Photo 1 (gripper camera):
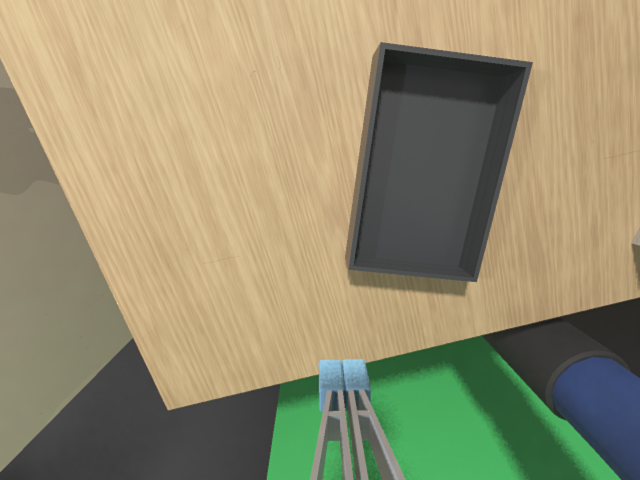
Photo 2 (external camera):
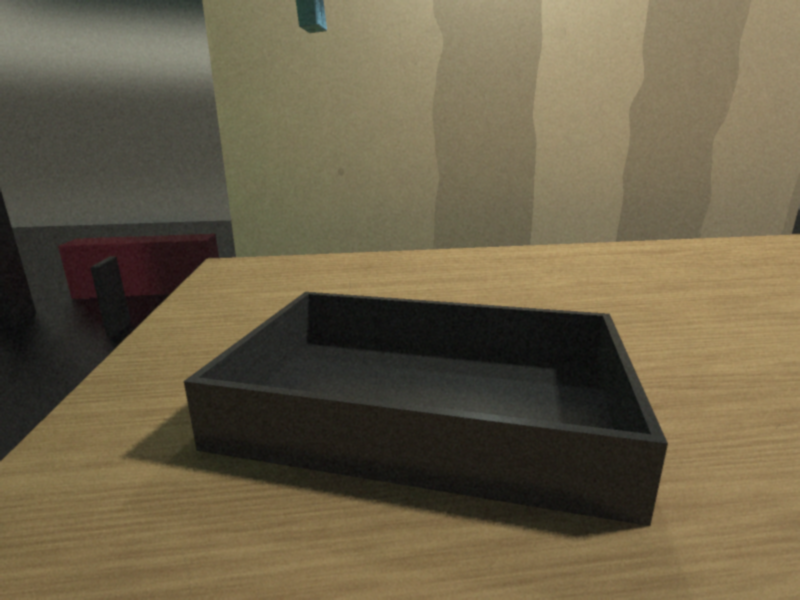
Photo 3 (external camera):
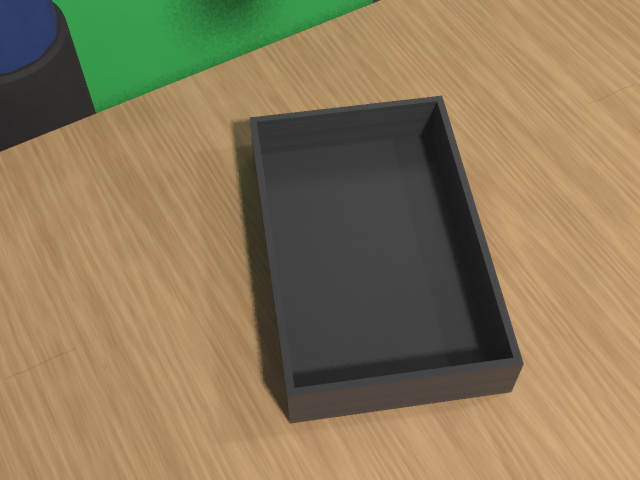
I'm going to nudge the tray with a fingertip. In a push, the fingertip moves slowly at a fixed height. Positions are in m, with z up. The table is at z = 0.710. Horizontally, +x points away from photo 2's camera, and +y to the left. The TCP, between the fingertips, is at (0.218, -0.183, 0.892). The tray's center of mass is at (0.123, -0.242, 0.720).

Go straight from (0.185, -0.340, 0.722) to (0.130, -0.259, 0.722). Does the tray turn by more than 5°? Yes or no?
Yes
